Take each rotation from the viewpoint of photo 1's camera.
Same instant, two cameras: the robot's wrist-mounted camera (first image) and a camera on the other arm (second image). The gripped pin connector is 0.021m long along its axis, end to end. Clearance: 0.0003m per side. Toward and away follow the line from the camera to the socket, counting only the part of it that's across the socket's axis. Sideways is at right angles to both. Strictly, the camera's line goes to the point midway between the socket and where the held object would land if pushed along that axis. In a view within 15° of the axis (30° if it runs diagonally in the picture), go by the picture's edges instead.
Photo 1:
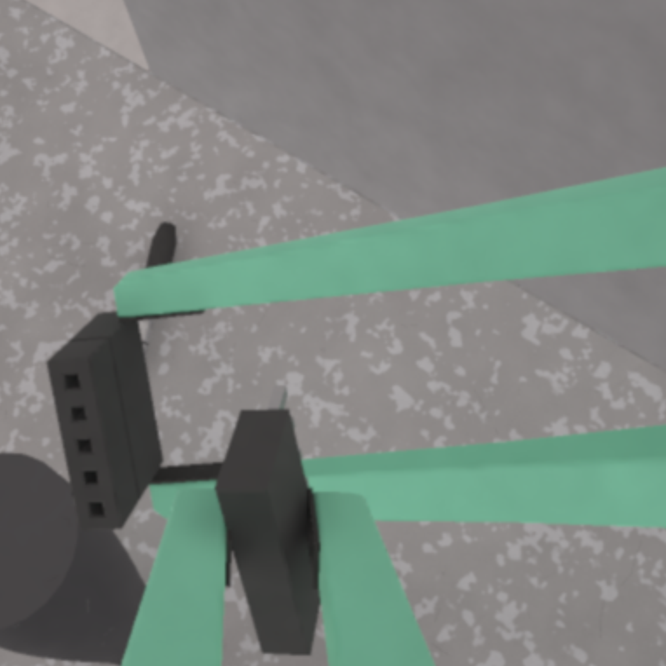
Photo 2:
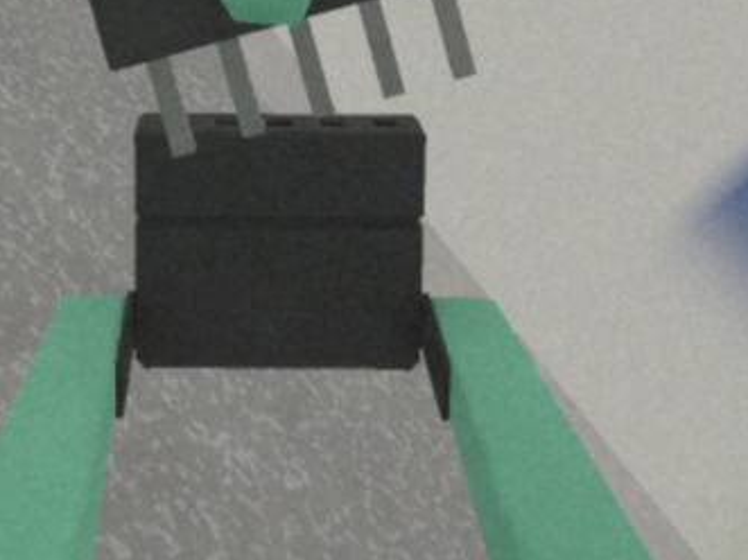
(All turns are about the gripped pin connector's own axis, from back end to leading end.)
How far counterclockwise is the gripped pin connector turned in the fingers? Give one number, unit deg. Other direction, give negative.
13.5
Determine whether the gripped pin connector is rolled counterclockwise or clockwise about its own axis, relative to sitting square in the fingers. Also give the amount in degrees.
counterclockwise, 13.5°
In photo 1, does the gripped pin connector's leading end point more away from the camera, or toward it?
away
